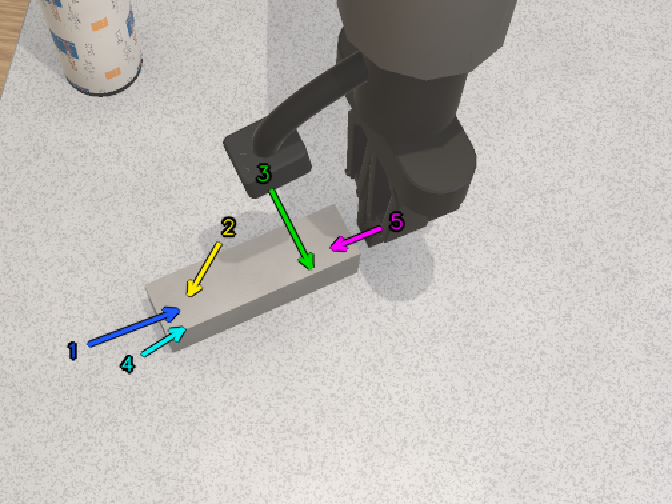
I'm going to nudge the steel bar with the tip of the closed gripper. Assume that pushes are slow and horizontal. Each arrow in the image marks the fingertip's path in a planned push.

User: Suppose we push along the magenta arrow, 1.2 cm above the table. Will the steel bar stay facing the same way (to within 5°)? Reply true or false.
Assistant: true

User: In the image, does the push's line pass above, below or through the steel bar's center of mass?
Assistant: Through it

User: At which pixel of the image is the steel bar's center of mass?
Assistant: (253, 278)

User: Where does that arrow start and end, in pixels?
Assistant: From (379, 228) to (333, 247)
